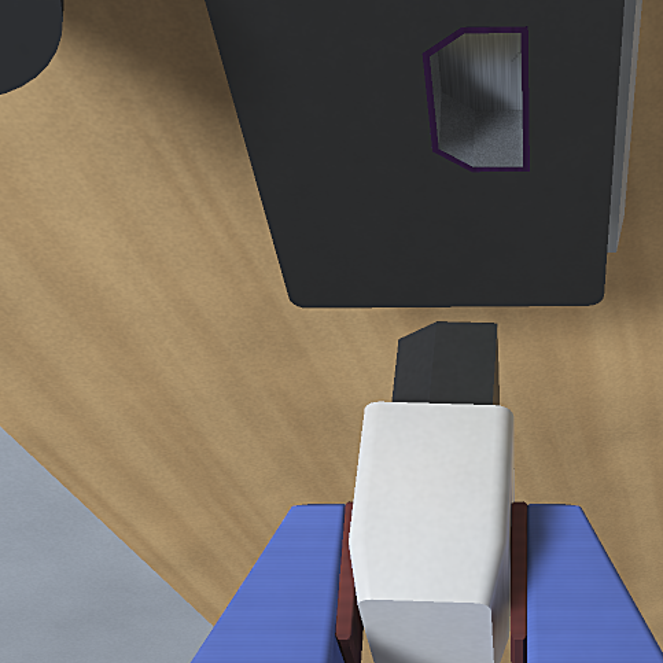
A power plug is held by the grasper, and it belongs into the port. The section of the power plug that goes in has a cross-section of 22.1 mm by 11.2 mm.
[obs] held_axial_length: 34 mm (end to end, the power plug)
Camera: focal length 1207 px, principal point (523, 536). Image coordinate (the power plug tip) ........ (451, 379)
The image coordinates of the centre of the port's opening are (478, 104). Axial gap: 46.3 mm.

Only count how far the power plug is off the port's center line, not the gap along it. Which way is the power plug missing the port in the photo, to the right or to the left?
It's missing it to the left.
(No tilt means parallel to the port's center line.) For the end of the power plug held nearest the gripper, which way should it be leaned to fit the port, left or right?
right
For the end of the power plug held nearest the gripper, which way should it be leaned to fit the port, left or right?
right
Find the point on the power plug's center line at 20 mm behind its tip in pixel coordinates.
(439, 528)
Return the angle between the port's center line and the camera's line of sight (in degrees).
42
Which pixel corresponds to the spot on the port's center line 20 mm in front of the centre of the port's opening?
(475, 214)
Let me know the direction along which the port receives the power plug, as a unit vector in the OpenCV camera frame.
[0.00, -0.88, 0.48]
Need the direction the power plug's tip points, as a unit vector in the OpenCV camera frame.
[0.04, -0.88, 0.48]
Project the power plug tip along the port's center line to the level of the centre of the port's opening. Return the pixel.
(461, 102)
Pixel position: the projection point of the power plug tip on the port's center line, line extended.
(471, 381)
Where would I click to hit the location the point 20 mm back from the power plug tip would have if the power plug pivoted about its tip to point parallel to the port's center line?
(446, 528)
